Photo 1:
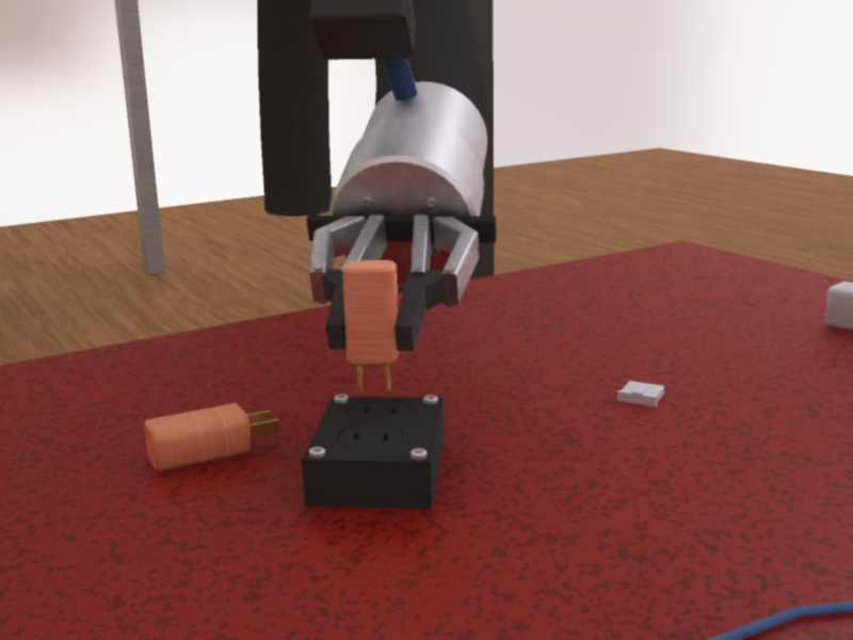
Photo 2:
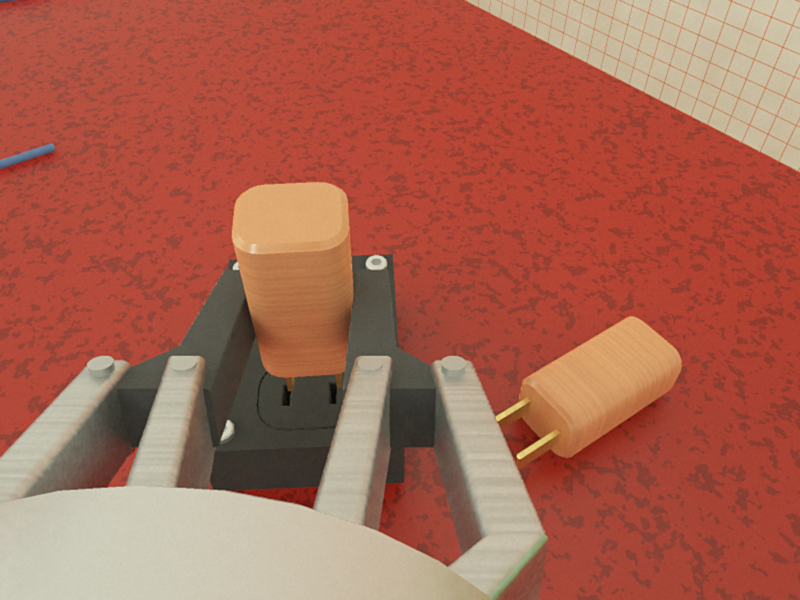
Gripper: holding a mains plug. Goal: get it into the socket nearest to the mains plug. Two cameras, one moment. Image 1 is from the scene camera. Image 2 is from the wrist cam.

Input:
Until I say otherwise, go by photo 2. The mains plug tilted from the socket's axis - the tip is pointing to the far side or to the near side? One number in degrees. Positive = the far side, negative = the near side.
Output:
2
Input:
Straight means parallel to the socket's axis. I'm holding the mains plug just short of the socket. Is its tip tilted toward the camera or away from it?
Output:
Away from the camera.
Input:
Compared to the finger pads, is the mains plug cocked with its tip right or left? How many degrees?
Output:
0°
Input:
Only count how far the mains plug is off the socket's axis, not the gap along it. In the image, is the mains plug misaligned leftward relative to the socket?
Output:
No
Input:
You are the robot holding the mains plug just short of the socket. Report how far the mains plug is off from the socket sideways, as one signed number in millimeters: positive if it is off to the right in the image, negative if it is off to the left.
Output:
+2.1 mm
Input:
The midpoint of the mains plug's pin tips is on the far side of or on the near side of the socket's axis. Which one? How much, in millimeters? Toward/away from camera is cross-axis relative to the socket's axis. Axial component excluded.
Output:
near side, 2.2 mm
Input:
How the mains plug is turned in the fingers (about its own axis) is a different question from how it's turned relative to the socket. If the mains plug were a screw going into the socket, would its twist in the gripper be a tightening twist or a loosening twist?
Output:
It would be a loosening twist of 5 degrees.
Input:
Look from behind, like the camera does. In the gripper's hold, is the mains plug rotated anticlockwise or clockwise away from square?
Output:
It's rotated anticlockwise by 5 degrees.
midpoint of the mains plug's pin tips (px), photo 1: (374, 391)
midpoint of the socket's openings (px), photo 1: (379, 410)
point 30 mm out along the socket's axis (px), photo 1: (377, 348)
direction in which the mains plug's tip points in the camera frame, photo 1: [0.02, 0.96, 0.26]
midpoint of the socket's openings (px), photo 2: (309, 393)
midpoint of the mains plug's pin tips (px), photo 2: (315, 380)
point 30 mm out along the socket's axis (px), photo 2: (298, 322)
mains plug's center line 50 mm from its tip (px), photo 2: (295, 246)
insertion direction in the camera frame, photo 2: [0.00, 0.67, 0.74]
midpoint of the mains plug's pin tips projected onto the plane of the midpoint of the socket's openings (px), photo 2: (318, 398)
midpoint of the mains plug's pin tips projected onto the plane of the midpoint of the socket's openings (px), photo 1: (375, 408)
